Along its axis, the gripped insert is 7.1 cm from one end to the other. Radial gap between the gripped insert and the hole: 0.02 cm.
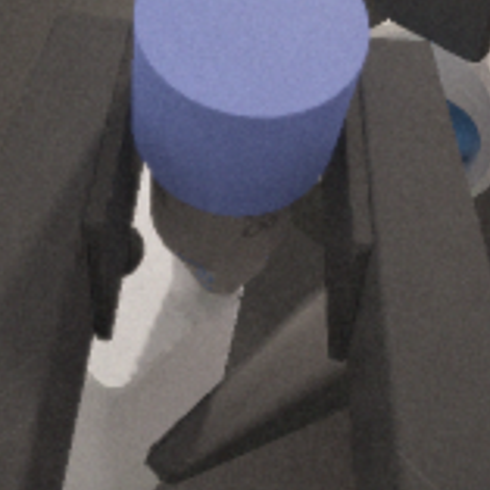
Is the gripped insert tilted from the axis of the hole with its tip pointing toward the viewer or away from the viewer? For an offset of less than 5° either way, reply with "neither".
Away
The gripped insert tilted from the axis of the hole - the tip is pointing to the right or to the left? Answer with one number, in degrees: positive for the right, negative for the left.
1
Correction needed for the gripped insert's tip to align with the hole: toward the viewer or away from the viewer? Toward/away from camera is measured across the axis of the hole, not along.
Away
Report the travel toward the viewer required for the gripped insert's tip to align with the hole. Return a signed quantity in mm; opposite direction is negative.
-6.0
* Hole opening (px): (110, 248)
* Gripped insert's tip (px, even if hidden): (204, 287)
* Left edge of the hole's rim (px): (75, 245)
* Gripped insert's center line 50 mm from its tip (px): (233, 123)
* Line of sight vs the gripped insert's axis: 22°
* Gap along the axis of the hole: 1.1 mm
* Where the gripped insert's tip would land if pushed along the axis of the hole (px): (204, 291)
